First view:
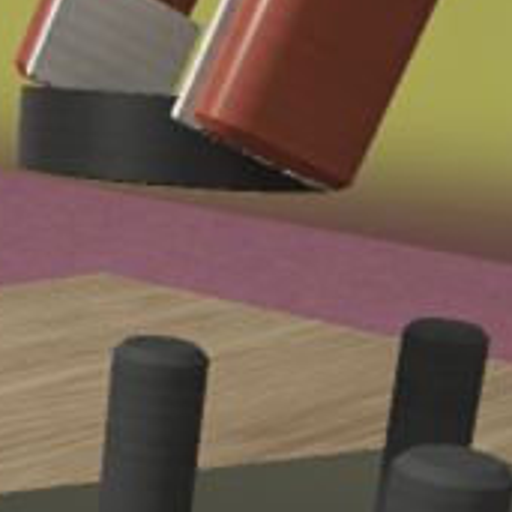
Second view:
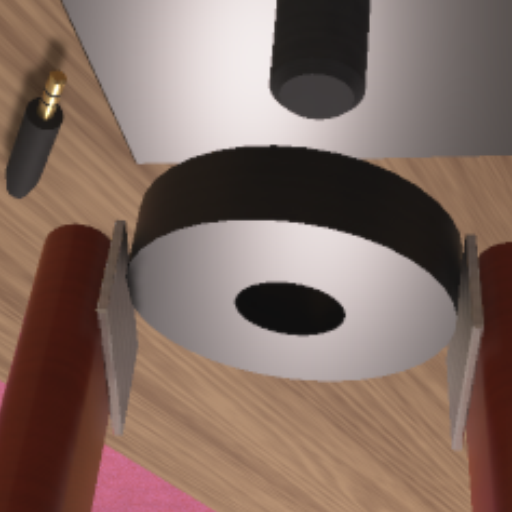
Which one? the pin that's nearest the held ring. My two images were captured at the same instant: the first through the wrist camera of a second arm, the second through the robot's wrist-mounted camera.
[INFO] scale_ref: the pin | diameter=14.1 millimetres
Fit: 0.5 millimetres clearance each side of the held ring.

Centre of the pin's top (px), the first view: (162, 343)
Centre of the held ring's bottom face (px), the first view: (174, 177)
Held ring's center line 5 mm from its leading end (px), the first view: (178, 141)
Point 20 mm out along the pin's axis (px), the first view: (177, 204)
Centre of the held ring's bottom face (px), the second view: (300, 240)
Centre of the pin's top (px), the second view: (316, 97)
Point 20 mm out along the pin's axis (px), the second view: (307, 216)
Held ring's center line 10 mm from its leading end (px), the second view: (290, 303)
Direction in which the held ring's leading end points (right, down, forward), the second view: [0.13, -0.91, 0.40]
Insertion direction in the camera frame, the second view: [0.07, -0.92, 0.39]
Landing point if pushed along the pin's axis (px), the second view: (311, 98)
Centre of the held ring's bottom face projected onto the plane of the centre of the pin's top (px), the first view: (157, 342)
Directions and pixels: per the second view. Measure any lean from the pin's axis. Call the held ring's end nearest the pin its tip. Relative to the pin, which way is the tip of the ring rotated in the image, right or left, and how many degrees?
Right, 3.5 degrees
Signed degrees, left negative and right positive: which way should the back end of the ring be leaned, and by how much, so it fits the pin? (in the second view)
+3.5°
